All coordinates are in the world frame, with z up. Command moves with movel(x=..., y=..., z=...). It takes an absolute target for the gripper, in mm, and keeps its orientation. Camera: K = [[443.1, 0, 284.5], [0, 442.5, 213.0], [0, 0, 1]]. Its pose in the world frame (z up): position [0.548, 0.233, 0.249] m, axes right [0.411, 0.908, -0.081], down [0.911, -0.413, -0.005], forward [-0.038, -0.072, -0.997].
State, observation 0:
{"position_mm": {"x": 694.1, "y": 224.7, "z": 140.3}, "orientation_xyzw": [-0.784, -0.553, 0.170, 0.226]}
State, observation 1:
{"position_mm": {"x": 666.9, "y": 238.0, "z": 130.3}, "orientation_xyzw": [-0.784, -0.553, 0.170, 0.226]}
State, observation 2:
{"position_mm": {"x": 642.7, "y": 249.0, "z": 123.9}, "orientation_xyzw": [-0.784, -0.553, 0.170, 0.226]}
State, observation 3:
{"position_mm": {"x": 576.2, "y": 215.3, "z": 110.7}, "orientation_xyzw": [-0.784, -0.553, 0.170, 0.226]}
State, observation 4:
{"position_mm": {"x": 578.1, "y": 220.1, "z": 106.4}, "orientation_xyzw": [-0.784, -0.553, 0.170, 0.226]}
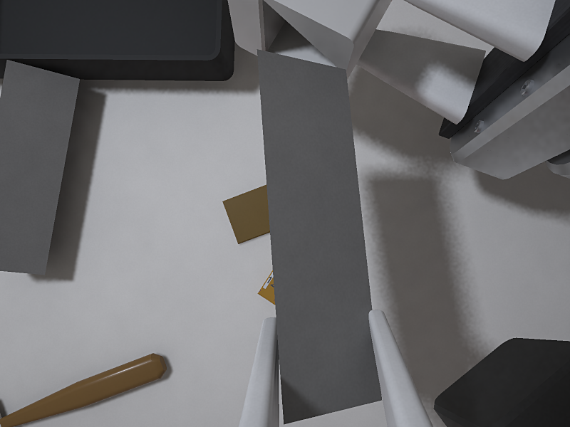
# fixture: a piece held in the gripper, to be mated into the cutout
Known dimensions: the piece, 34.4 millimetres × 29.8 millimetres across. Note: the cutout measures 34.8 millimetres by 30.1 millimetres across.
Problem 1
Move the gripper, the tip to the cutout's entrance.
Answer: movel(x=566.5, y=224.3, z=102.1)

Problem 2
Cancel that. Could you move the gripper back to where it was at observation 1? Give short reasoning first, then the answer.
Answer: Now at {"x": 578.1, "y": 220.1, "z": 106.4}
Move by {"x": 88.8, "y": 17.9, "z": 23.9}
x: 578.1 + 88.8 = 666.9
y: 220.1 + 17.9 = 238.0
z: 106.4 + 23.9 = 130.3
Answer: movel(x=666.9, y=238.0, z=130.3)

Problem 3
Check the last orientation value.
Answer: [-0.784, -0.553, 0.170, 0.226]
